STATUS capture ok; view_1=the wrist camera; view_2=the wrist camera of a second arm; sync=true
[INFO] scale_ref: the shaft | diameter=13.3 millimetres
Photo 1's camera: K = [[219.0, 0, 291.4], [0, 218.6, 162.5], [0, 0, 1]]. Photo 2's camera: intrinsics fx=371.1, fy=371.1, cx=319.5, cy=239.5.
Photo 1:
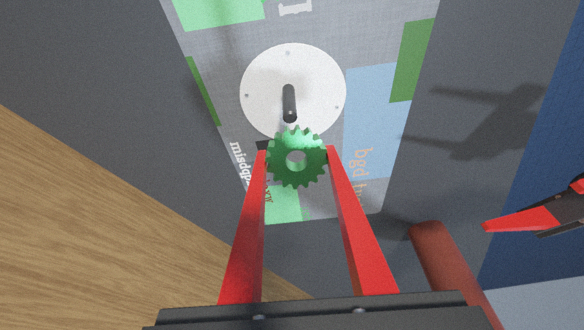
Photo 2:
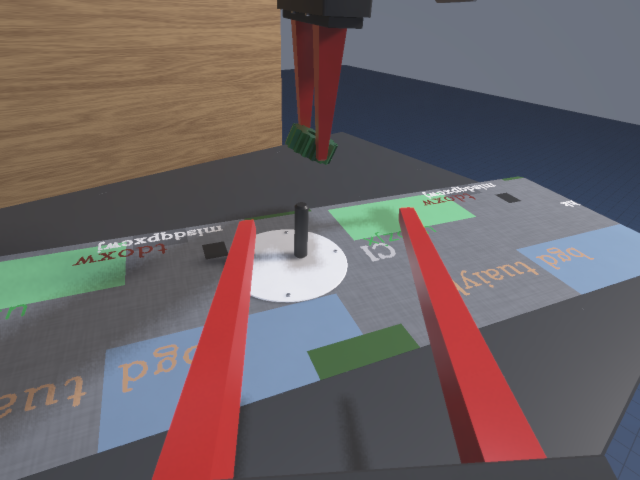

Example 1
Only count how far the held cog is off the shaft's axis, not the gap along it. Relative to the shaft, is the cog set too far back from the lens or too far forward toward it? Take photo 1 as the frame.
Too far forward toward the lens, 3.3 mm.
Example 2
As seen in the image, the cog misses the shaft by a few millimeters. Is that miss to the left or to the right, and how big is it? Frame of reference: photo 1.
To the right, 2.6 mm
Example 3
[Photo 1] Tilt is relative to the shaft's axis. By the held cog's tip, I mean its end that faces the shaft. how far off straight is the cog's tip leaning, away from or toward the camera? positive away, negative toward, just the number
+24°
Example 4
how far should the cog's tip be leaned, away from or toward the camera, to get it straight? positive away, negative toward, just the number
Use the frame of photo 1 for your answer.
-24°
